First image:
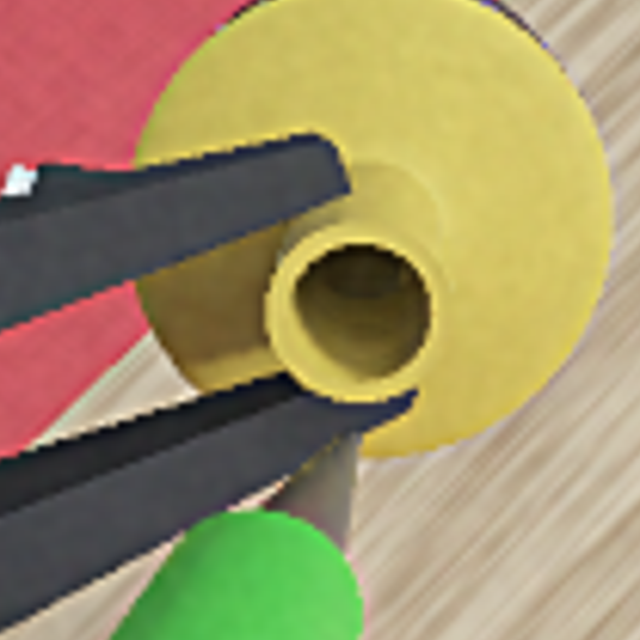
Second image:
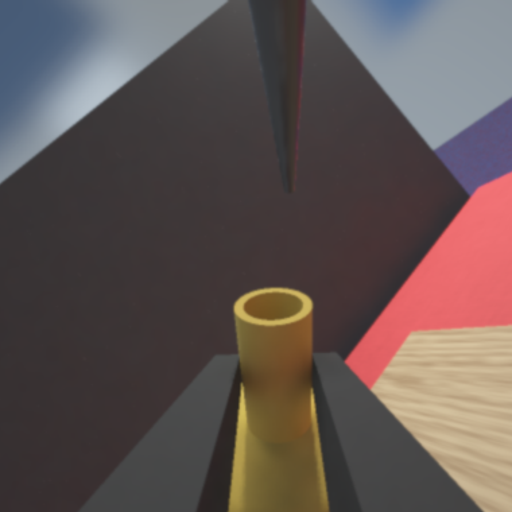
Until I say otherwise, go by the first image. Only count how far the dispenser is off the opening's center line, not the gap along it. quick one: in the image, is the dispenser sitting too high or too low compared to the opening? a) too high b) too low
b
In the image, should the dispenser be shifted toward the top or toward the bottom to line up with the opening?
Toward the top
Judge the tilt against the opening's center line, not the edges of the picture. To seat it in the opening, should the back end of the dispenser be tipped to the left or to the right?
right
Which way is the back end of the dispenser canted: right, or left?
It's canted left.
